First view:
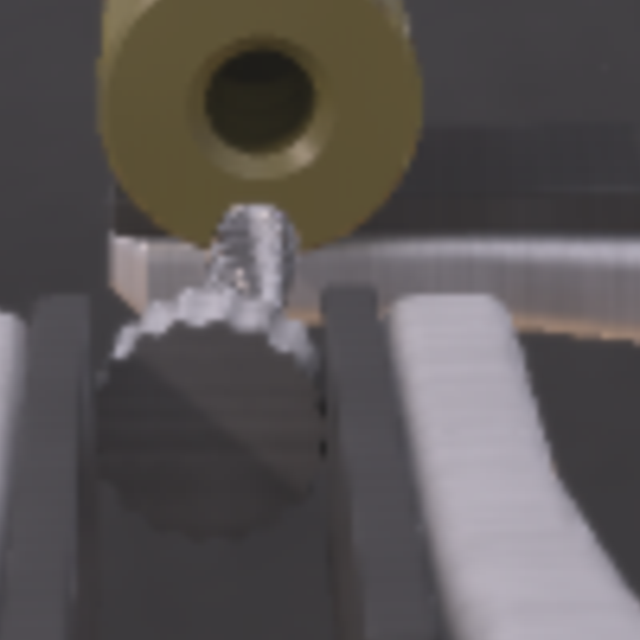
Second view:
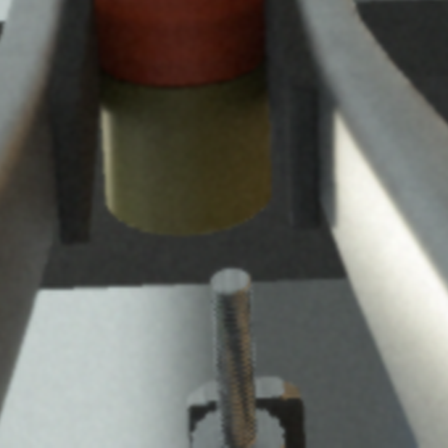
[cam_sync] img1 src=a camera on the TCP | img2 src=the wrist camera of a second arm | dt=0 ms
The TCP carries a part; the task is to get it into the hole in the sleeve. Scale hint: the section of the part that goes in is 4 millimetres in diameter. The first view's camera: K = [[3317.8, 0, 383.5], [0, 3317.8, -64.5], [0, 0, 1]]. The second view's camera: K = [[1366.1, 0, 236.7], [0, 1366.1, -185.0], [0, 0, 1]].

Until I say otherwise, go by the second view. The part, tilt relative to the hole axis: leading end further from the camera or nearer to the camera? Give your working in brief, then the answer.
Leading end at (231, 279)
10 mm back along its center line: (234, 366)
If it were straight, that would be at (235, 373)
The difference has a component of 6.7 px further from the camera
At about 5.85 px/mm, that's 6.7 / 5.85 = 1.1 mm
Its tail end leans asin(1.1 / 10) = 6° that way, so its leading end points nearer to the camera
Answer: Nearer
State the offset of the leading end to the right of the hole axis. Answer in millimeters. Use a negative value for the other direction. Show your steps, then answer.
Leading end at (231, 279), hole at (189, 197)
Gap along the axis ≈ 9.1 mm
Pushed straight in, it lands at (227, 192)
Its miss has a component of 38.1 px to the right
Scale that way ≈ 10.45 px/mm
Offset = 38.1 / 10.45 = 3.6 mm
Answer: 3.6
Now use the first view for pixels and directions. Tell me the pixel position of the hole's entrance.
(261, 108)
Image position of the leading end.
(256, 242)
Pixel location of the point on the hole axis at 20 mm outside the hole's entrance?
(274, 245)
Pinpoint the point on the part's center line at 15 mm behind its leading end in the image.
(225, 364)
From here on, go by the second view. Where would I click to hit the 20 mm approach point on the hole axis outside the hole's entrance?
(198, 387)
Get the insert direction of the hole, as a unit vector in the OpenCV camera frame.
[-0.04, -0.98, -0.18]
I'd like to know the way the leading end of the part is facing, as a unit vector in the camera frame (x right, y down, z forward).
[-0.04, -0.96, -0.29]
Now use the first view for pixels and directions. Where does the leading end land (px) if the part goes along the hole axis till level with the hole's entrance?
(251, 180)
